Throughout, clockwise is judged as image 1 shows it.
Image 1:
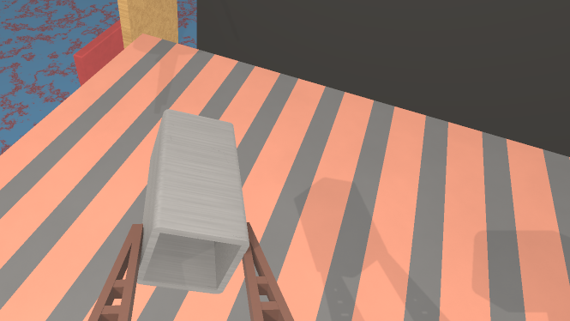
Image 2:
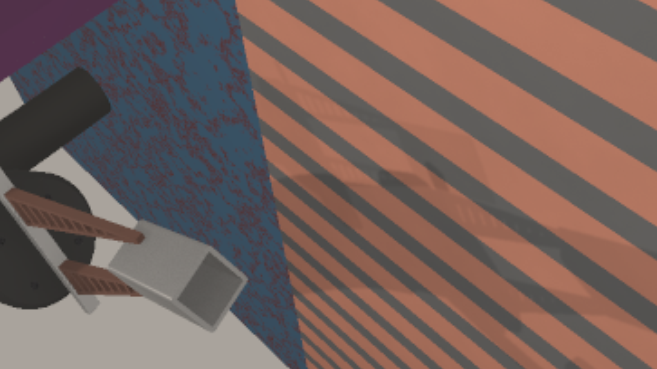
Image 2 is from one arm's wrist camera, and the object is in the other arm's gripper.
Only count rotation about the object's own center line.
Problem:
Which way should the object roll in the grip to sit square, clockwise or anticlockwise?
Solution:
anticlockwise
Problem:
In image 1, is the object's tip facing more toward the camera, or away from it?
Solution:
away
